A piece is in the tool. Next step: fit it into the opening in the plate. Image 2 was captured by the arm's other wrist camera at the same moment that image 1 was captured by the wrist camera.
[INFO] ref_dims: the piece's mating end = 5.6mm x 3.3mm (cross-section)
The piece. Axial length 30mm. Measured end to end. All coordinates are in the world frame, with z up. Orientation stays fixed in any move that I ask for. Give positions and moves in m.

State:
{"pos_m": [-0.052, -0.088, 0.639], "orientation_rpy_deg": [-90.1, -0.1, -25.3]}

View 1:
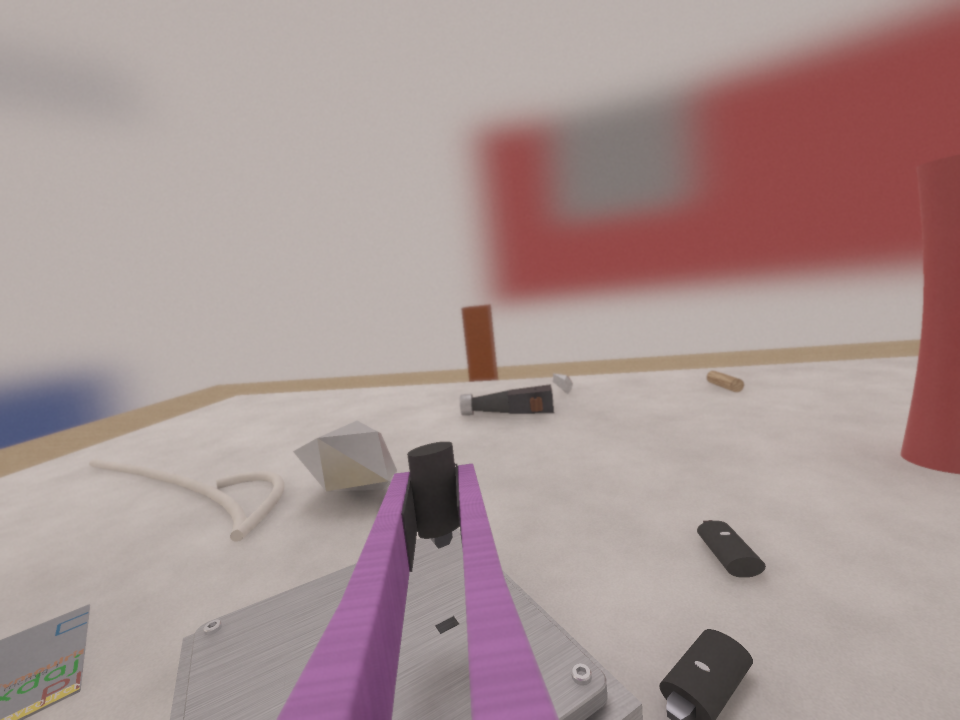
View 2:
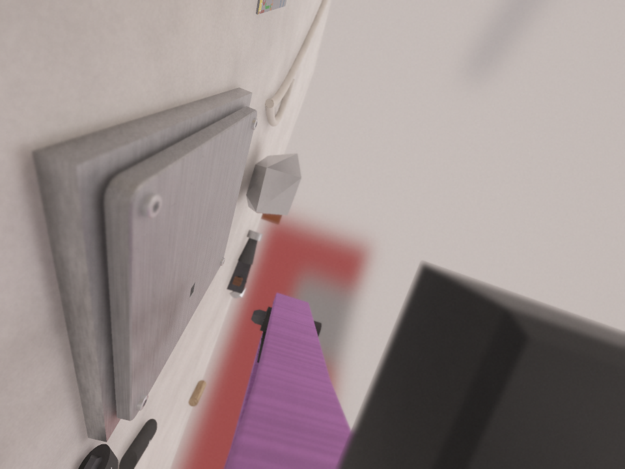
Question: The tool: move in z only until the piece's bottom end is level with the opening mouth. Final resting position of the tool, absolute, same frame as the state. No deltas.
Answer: [-0.052, -0.088, 0.611]
